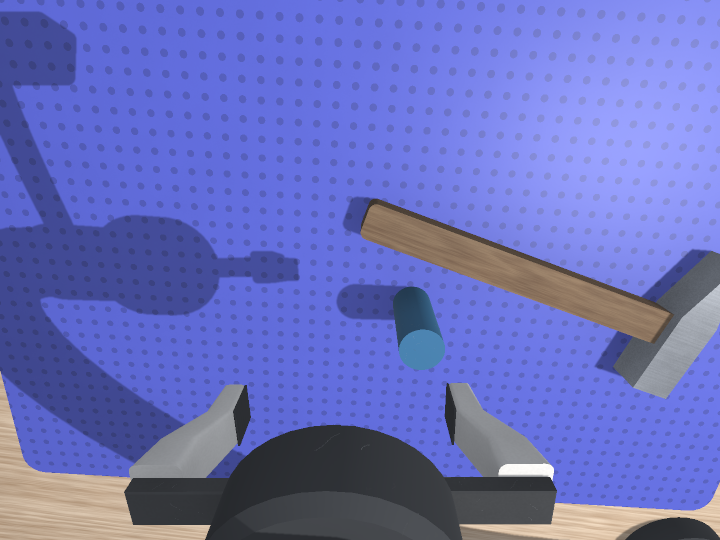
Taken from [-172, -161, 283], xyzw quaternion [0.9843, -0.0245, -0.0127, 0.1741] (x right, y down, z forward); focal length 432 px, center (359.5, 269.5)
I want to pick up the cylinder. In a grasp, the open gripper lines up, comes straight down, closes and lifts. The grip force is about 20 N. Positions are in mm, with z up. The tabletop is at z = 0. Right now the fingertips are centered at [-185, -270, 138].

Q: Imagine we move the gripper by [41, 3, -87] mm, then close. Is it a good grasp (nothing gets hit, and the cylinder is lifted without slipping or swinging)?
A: No.

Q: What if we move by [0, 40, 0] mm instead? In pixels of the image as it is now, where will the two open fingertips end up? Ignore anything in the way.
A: [234, 312] and [447, 310]

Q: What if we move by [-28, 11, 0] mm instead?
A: [174, 380] and [373, 379]

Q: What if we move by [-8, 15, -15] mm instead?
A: [235, 351] and [421, 349]

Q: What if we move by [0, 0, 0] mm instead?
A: [248, 401] and [445, 400]

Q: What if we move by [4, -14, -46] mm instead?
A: [283, 366] and [437, 365]

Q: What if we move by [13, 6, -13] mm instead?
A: [284, 370] and [471, 368]

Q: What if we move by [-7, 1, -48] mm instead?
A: [260, 340] and [416, 338]

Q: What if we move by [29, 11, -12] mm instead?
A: [320, 358] and [511, 356]
